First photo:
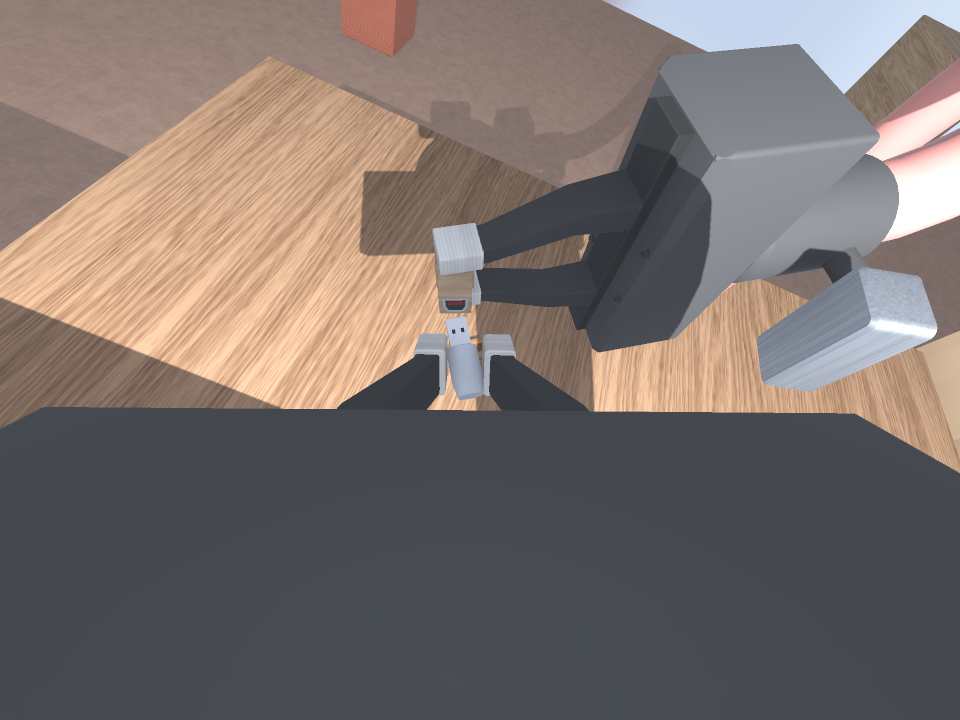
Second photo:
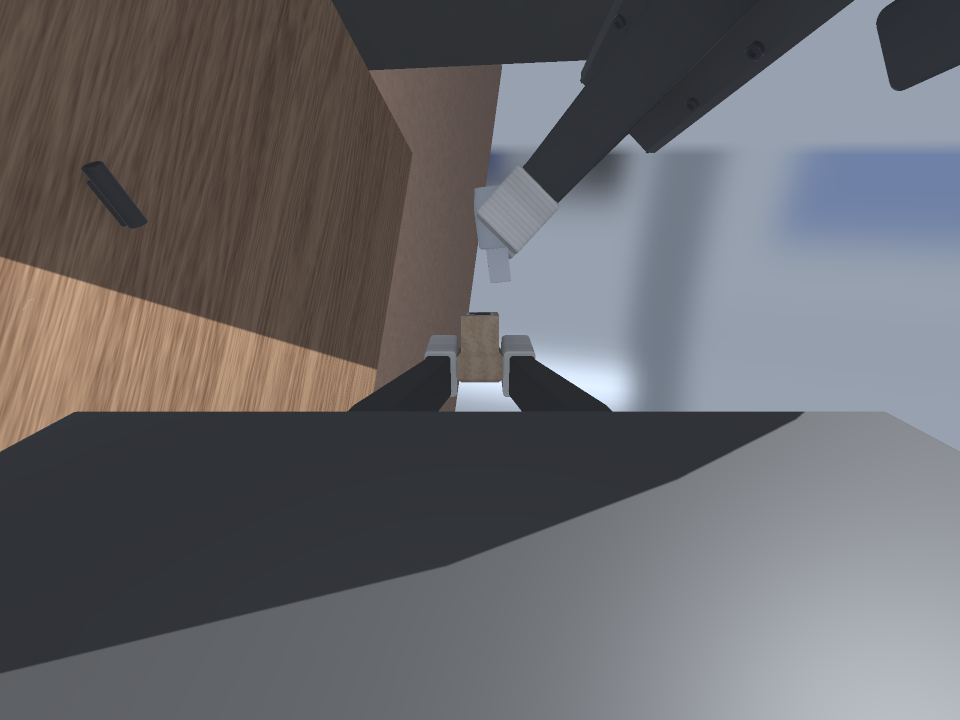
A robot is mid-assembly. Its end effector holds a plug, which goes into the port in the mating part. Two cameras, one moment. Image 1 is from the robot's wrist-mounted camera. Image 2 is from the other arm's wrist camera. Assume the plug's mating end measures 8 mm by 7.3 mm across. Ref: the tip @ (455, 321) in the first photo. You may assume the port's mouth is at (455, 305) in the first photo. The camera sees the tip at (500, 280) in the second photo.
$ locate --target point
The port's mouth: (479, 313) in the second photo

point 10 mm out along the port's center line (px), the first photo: (455, 325)
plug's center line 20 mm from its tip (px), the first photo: (465, 367)
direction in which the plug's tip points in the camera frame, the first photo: [-0.20, -0.94, 0.27]
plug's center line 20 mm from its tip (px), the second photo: (493, 222)
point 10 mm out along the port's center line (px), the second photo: (479, 286)
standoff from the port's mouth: 12.0 mm
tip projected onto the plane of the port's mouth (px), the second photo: (499, 313)
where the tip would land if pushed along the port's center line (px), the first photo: (455, 295)
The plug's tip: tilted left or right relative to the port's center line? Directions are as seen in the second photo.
right
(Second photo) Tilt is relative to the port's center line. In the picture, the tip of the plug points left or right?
right
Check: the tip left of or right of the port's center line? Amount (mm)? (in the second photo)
7.3 mm right
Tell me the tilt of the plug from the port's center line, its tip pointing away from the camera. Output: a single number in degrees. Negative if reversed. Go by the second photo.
+10
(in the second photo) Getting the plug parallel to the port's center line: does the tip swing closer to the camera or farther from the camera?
closer
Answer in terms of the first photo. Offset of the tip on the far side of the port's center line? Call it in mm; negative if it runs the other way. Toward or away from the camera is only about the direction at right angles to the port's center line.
-7.3
